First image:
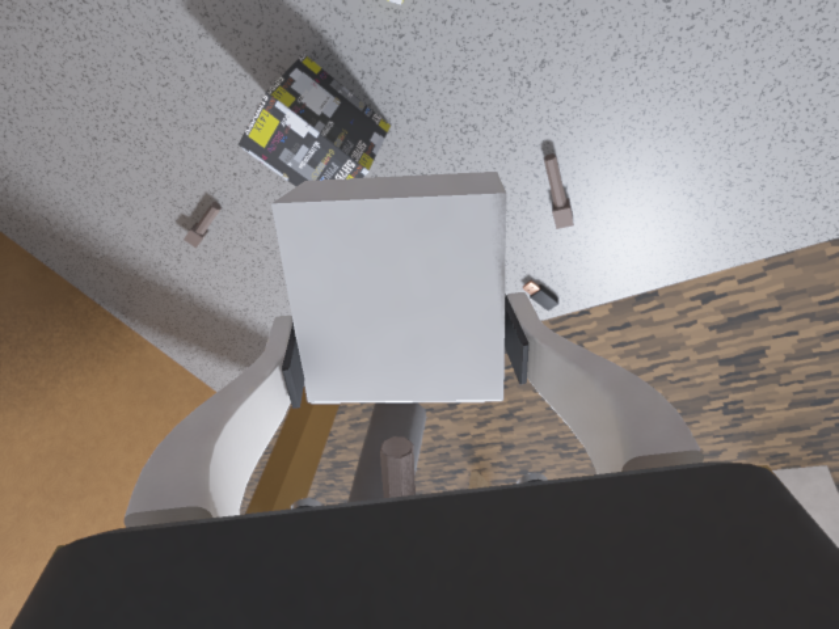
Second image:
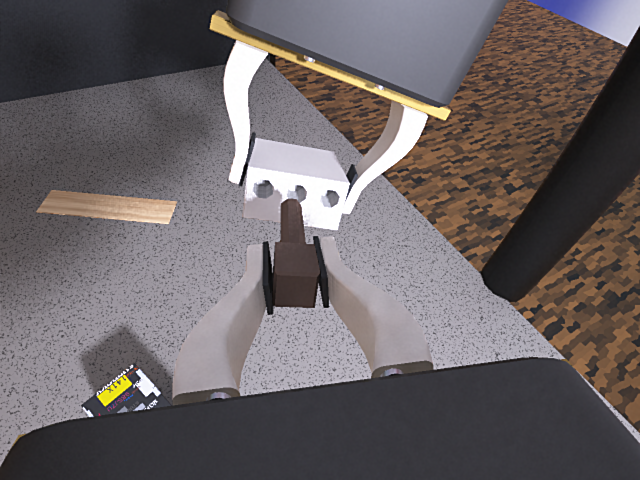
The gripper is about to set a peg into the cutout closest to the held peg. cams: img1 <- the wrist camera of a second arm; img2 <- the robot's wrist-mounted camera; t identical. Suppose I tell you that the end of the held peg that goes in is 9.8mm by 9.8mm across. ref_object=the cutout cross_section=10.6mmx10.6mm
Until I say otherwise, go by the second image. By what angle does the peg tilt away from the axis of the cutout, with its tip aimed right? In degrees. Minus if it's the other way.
+2

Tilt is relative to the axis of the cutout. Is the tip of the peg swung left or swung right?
It's swung right.

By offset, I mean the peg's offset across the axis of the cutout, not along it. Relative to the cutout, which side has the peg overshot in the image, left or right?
Left

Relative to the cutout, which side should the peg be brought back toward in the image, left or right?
Right

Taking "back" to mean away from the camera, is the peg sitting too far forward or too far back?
too far forward

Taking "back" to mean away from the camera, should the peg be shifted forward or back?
back
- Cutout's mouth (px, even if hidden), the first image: x=408, y=383
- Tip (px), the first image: x=396, y=446
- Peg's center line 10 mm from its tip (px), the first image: x=398, y=470
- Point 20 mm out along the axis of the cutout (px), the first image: x=412, y=437
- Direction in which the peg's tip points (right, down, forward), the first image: [-0.03, -0.90, -0.43]
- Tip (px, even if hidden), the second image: x=290, y=207
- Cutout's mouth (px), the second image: x=297, y=194
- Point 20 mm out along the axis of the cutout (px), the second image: x=300, y=210
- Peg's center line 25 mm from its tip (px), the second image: x=292, y=233
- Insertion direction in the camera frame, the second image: [-0.12, -0.50, 0.85]
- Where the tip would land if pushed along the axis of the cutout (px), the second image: x=288, y=189
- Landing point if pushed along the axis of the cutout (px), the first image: x=390, y=387
